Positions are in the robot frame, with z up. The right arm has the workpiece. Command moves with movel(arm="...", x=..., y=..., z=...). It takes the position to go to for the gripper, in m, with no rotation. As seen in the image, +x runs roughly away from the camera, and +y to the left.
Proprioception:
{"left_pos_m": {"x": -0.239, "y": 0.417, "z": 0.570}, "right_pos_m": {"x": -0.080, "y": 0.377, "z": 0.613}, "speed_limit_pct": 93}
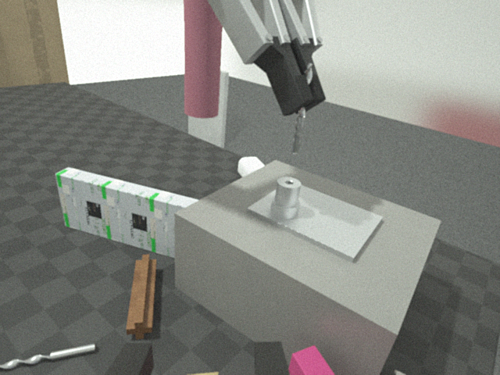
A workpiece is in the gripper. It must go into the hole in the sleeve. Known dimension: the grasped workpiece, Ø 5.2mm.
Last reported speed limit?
93%
